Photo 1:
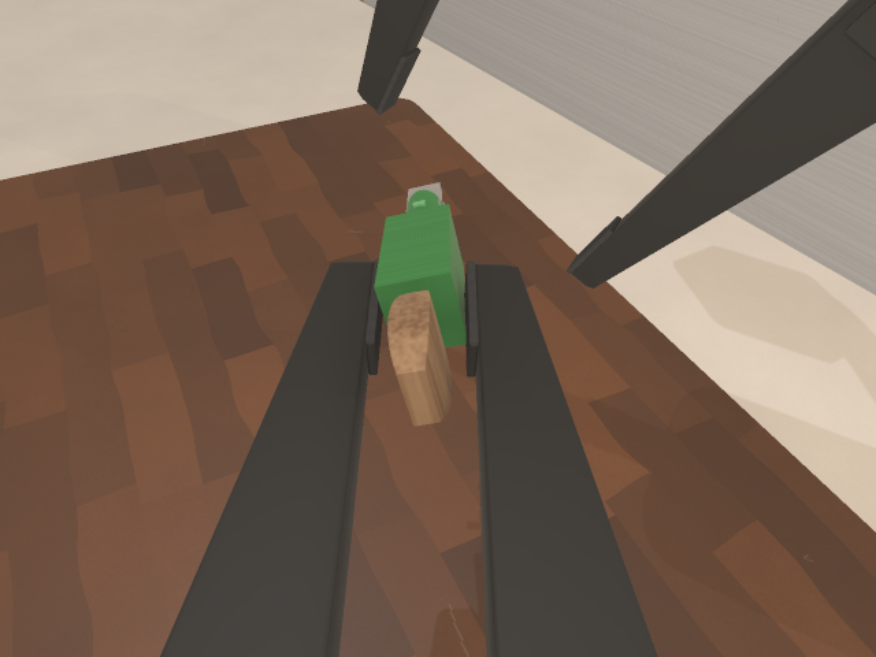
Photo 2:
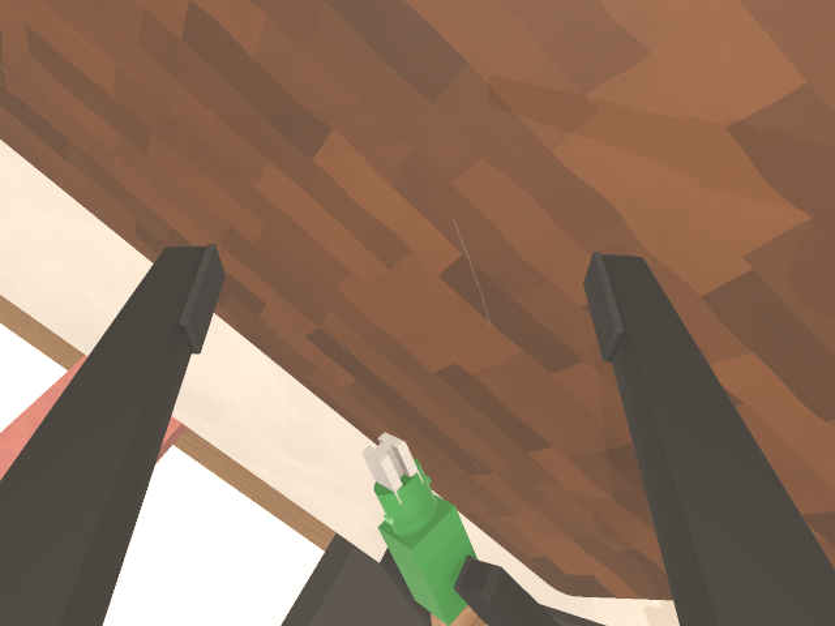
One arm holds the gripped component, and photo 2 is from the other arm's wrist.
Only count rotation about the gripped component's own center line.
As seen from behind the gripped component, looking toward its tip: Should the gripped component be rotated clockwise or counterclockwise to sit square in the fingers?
Clockwise
